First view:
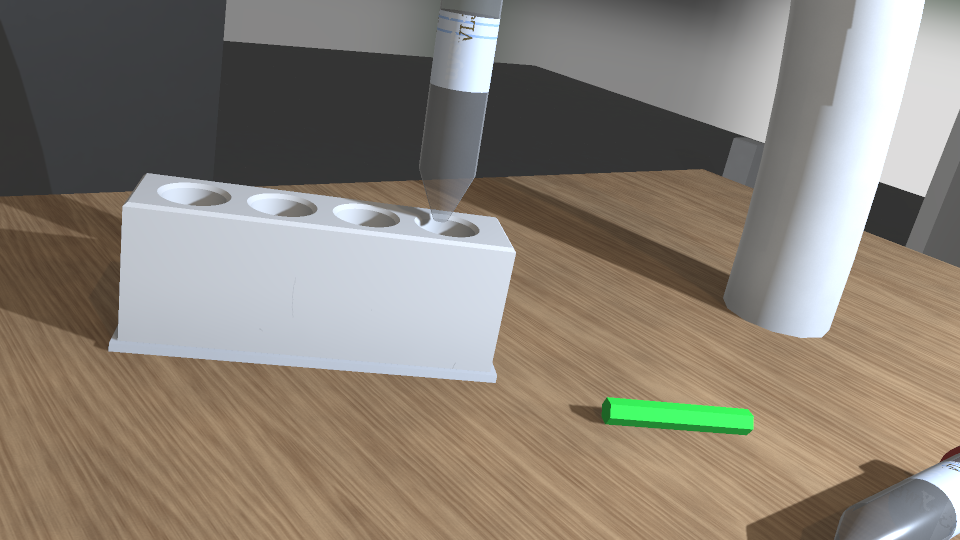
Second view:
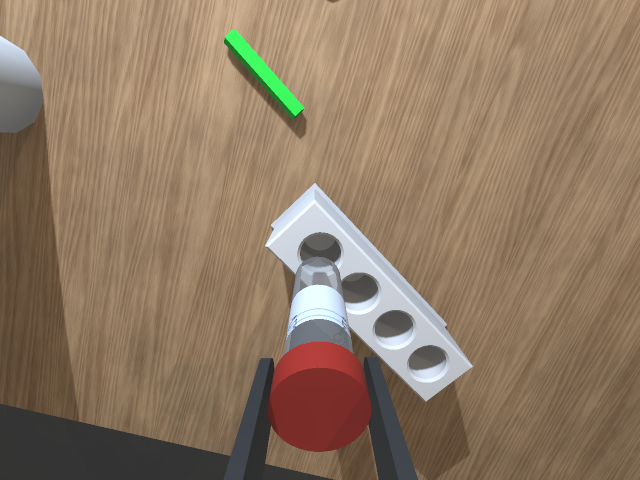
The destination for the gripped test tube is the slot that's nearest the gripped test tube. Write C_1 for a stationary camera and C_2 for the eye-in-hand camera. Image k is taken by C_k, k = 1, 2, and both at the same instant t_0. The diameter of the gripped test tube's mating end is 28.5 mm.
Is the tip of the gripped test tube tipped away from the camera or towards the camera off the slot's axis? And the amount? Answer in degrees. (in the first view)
towards, 1 degree

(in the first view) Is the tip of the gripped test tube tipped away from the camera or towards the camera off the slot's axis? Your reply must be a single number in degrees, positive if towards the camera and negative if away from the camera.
1

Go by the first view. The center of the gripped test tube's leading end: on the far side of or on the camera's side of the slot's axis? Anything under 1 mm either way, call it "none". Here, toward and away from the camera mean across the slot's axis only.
far side

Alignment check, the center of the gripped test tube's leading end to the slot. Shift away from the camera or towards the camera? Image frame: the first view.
towards

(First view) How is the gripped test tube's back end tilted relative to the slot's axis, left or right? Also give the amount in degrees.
left, 2 degrees

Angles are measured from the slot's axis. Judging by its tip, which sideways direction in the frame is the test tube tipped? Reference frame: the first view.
Right
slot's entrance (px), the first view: [447, 225]
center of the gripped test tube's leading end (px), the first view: [440, 220]
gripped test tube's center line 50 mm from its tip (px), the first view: [454, 122]
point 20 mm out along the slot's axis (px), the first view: [454, 187]
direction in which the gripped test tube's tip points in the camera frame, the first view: [-0.15, 0.93, 0.34]
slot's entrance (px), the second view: [320, 255]
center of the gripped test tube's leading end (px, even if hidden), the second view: [317, 263]
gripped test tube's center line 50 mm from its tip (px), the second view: [318, 294]
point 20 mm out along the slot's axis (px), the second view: [321, 264]
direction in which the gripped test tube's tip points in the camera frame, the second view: [-0.01, -0.29, 0.96]
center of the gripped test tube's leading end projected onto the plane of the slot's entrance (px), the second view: [317, 263]
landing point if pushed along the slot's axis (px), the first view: [440, 220]
